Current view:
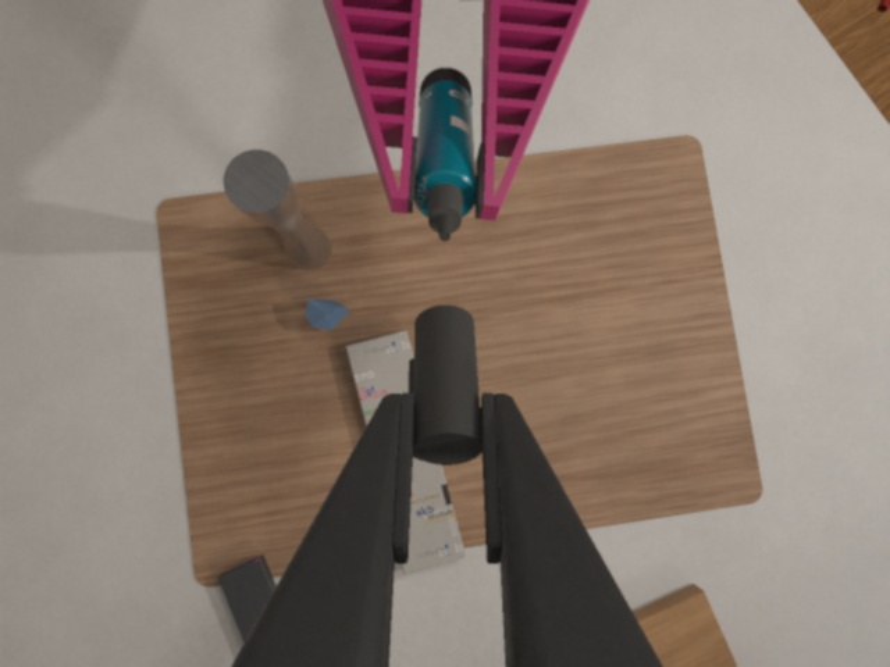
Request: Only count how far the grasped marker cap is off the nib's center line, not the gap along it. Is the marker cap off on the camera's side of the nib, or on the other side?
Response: the other side

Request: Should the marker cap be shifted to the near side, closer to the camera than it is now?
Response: Yes

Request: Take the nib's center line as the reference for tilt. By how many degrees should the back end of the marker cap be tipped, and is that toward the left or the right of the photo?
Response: 2°, toward the left.

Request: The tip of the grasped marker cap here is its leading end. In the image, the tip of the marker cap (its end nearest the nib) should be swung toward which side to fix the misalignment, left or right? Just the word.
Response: right

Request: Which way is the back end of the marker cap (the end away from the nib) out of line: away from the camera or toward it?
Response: Away from the camera

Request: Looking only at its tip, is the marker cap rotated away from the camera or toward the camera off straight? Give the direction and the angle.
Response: Toward the camera, 5°
